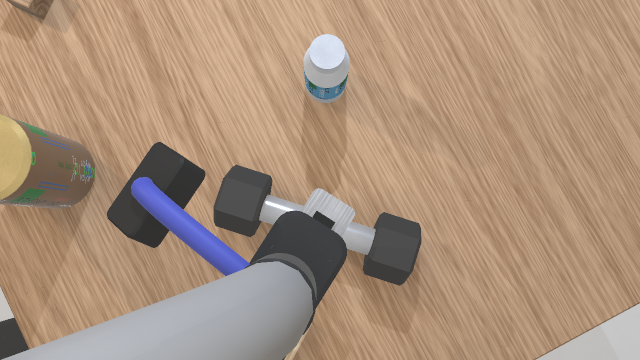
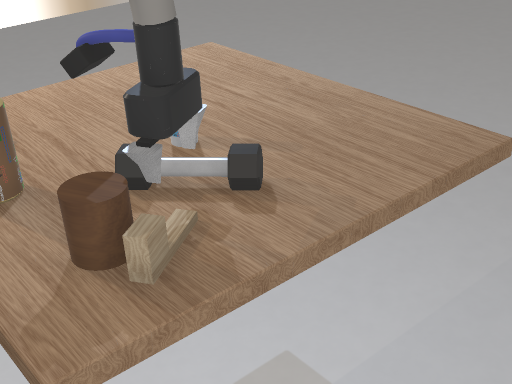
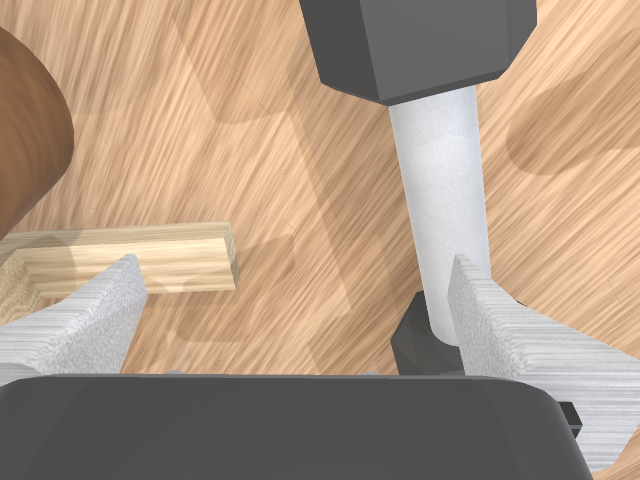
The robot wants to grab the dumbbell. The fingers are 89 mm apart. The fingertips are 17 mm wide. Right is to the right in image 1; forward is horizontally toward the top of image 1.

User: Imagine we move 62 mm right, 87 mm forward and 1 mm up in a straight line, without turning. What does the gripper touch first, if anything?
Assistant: Nothing
